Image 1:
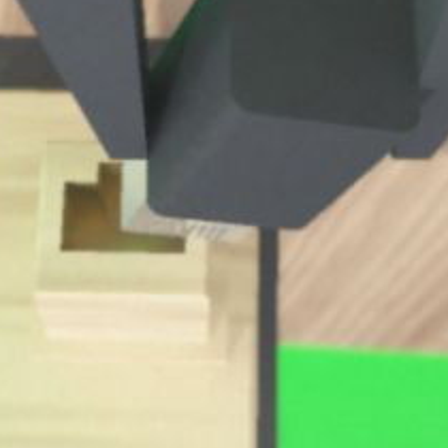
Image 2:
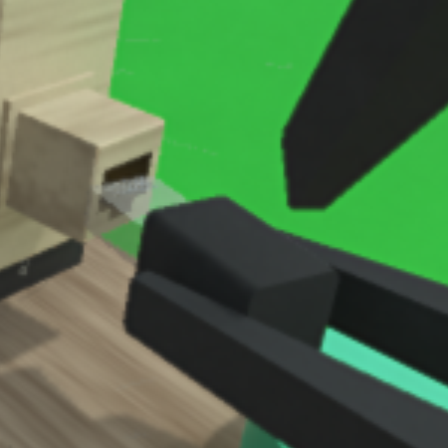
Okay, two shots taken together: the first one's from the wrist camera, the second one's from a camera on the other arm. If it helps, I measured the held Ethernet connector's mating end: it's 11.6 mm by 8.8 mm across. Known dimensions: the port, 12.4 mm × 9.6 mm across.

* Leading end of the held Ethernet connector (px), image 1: (179,205)
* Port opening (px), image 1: (124,217)
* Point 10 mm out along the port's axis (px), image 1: (119,180)
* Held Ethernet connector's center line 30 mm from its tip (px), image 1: (287,78)
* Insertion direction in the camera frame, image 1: [0.00, 0.36, 0.93]
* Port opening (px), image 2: (125,182)
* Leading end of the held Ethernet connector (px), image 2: (117,200)
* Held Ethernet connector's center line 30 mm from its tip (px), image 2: (246,296)
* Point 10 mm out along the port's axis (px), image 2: (178,205)
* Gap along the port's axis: 2.7 mm
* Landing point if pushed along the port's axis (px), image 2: (103,193)
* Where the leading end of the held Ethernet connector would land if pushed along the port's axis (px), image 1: (179,214)
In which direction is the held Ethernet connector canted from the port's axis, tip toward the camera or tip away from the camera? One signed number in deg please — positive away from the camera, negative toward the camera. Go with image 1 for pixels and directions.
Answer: 2
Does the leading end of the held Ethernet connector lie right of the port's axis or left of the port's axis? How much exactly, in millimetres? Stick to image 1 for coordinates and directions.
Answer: Right, 5.5 mm
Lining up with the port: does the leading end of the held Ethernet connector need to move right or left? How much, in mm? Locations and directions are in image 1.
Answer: Left, 5.5 mm
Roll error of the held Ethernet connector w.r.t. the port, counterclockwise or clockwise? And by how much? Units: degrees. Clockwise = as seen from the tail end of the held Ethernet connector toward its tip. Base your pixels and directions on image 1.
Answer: Counterclockwise, 1 degree
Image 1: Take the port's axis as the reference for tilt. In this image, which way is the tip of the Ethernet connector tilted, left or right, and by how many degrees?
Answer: Left, 17 degrees
